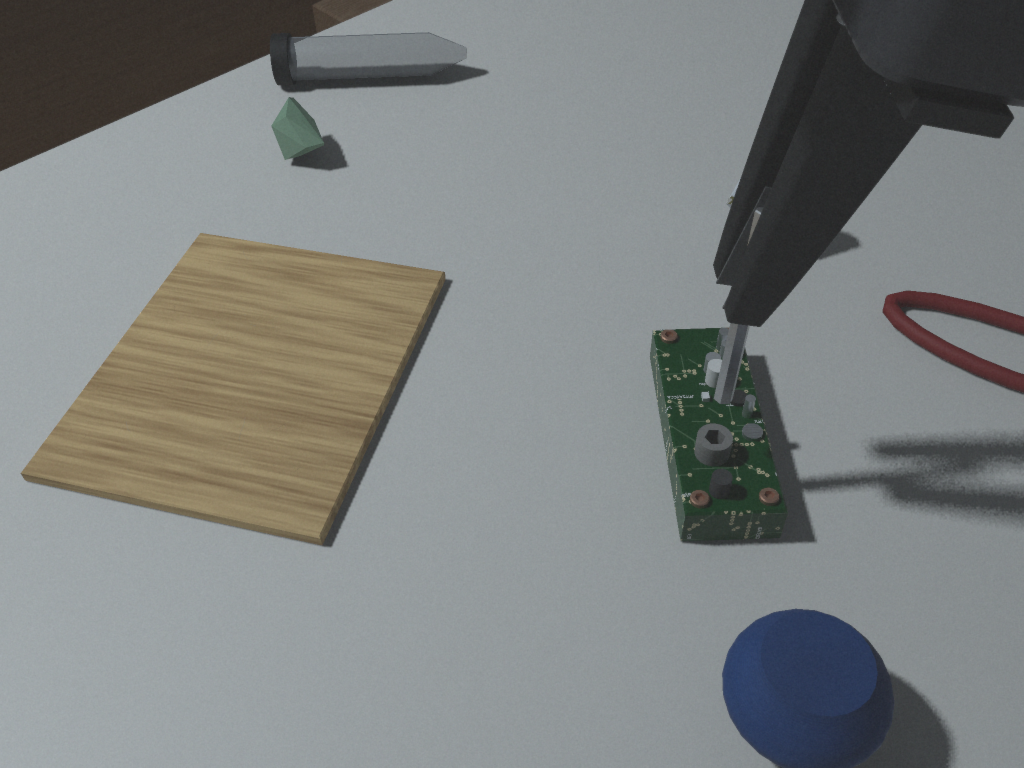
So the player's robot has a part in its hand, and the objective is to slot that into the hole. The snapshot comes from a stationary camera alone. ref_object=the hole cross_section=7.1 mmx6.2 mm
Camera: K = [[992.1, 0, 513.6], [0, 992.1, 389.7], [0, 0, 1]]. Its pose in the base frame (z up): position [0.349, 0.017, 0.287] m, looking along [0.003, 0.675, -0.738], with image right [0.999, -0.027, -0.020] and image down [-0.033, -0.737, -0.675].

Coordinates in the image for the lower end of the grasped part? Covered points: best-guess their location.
(722, 399)

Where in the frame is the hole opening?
(715, 436)

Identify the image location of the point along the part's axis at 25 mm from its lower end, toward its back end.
(737, 337)

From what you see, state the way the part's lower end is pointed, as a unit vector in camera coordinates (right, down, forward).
[-0.04, 0.78, 0.62]

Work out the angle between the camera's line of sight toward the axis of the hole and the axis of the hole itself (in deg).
41°

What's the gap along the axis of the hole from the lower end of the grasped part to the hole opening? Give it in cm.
1.84 cm

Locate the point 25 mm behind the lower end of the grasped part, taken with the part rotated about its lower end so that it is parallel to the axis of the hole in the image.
(733, 345)

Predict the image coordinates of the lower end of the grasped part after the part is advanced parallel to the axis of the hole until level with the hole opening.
(715, 435)

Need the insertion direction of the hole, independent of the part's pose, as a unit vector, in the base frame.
[0.00, 0.00, -1.00]

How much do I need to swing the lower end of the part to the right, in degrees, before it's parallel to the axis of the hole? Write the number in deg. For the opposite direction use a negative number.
1

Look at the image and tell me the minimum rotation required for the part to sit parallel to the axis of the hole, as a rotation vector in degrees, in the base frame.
[9, -4, 0]

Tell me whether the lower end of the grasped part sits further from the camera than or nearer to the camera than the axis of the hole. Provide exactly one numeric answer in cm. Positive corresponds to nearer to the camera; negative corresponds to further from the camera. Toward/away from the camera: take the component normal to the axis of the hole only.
-0.07

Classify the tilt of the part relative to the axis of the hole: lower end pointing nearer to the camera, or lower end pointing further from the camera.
nearer

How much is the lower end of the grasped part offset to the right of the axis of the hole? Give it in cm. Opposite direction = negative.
0.01
